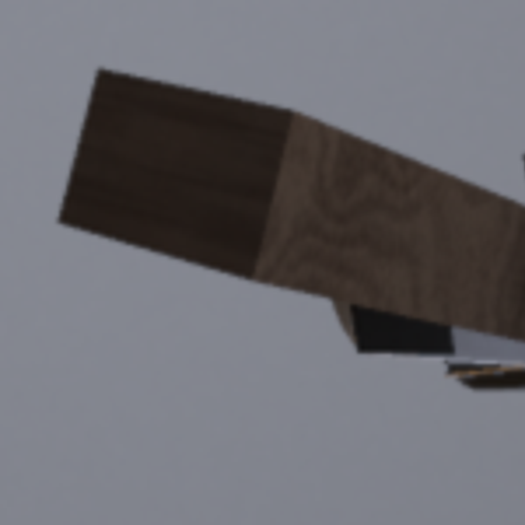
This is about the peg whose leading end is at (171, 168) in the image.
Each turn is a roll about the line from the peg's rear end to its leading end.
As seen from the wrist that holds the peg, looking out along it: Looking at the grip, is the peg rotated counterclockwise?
yes

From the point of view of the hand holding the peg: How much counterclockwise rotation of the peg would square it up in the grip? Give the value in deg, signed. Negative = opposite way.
-22
